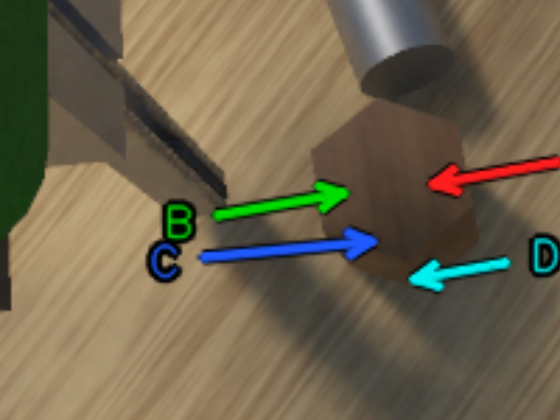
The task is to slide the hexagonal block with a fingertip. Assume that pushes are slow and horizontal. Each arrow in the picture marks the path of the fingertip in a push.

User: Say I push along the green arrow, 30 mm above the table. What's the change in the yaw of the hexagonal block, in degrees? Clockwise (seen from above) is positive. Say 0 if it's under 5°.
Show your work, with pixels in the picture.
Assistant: The push goes from (217, 215) to (342, 193).
In the picture, it goes mostly right.
The center of mass is at (400, 198). Projected to the push's height, it's at (393, 184).
The push's line passes through the center of mass.
Pushing right, through the center of mass, slides it with almost no turn.
Answer: 0
